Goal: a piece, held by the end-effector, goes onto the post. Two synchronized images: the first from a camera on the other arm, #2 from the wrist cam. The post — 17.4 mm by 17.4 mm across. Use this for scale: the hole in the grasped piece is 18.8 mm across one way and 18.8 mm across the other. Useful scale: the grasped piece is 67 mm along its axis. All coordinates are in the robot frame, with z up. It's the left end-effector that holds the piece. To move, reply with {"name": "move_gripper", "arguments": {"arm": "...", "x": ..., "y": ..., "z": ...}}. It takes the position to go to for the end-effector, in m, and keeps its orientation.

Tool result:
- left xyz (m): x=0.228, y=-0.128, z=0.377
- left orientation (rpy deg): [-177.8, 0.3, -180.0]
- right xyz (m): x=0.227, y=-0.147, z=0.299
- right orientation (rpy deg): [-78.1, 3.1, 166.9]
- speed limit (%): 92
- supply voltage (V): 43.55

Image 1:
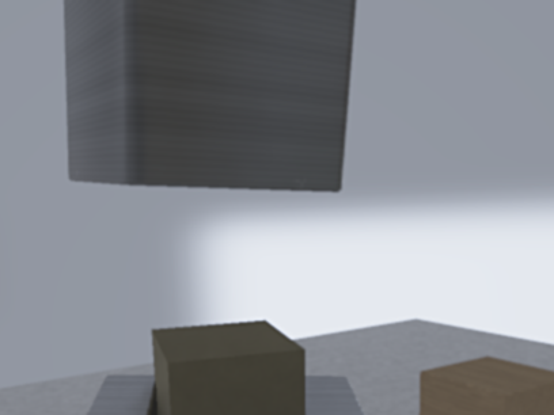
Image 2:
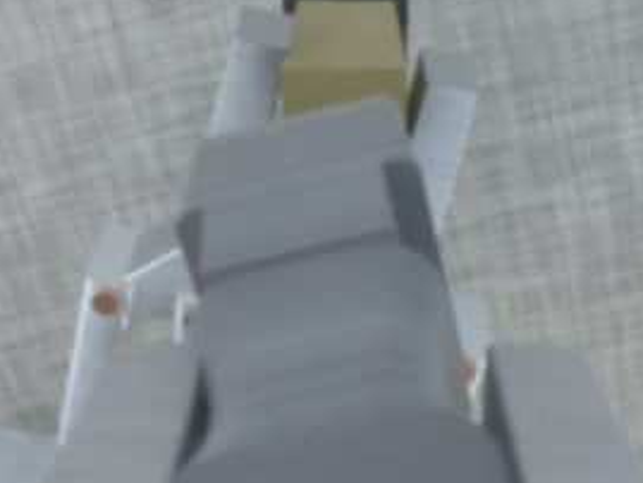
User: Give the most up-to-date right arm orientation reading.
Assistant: [-78.1, 3.1, 166.9]
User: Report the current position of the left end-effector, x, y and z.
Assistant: x=0.228, y=-0.128, z=0.377
